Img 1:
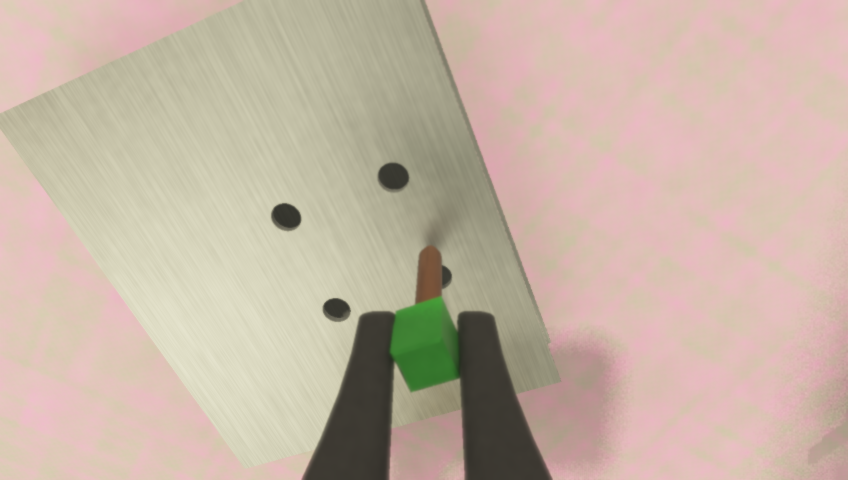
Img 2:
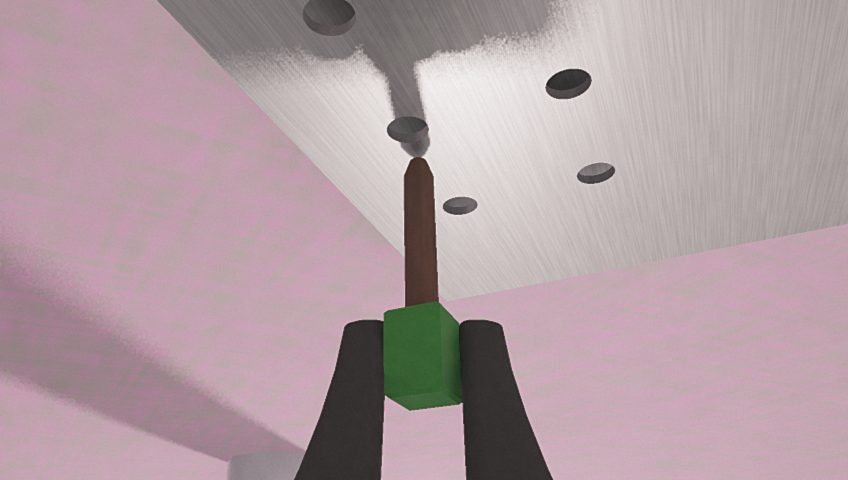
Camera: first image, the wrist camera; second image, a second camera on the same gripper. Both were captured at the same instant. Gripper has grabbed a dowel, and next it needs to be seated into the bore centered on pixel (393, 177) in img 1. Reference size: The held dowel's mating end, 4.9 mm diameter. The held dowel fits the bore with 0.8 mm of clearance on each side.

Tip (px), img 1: (430, 251)
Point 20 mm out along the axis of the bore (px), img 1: (382, 217)
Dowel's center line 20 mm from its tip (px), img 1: (428, 301)
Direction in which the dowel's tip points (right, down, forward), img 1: [0.03, -0.44, 0.90]
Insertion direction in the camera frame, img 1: [0.04, -0.44, 0.90]
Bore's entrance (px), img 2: (460, 205)
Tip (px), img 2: (418, 162)
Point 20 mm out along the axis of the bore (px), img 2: (468, 306)
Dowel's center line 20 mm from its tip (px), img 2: (421, 273)
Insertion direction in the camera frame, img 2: [-0.04, -0.88, 0.48]
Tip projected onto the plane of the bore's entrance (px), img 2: (417, 156)
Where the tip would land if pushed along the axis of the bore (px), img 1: (430, 248)
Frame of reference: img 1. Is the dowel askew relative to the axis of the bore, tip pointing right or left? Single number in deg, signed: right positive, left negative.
-1
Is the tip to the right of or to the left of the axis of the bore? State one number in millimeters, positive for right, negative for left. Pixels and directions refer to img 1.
10.0
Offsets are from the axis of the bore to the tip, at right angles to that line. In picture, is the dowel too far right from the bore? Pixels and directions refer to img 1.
Yes
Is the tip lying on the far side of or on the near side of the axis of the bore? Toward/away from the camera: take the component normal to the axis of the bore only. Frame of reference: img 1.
Far side
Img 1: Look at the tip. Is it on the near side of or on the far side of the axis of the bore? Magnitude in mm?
14.7 mm to the far side
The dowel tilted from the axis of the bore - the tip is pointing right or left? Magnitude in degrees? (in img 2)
1° right
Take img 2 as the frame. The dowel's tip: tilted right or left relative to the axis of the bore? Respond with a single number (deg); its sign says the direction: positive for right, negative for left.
1
